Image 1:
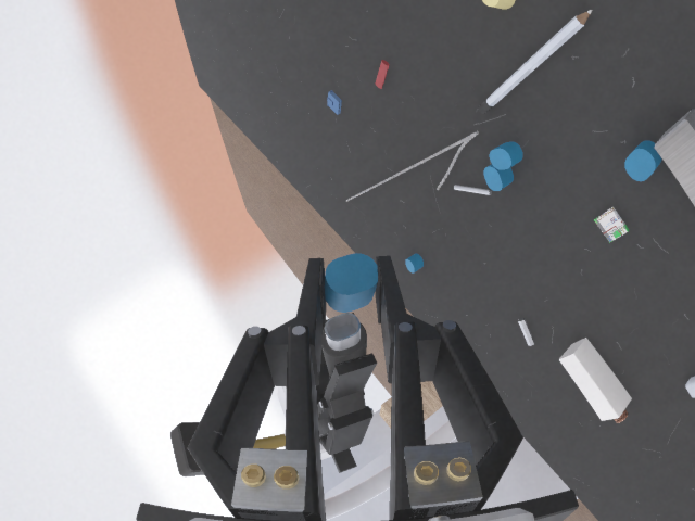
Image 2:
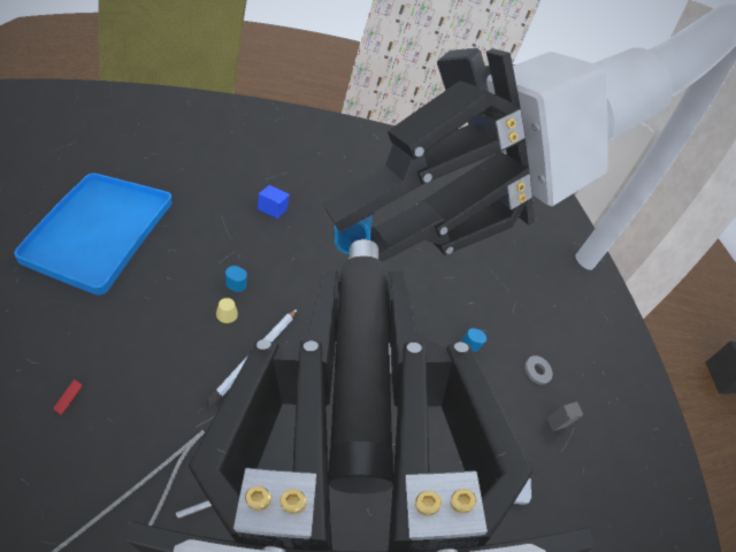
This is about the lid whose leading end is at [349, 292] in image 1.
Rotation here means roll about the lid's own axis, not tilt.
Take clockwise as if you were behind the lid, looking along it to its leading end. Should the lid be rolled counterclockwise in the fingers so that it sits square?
no
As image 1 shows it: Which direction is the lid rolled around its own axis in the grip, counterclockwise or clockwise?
counterclockwise
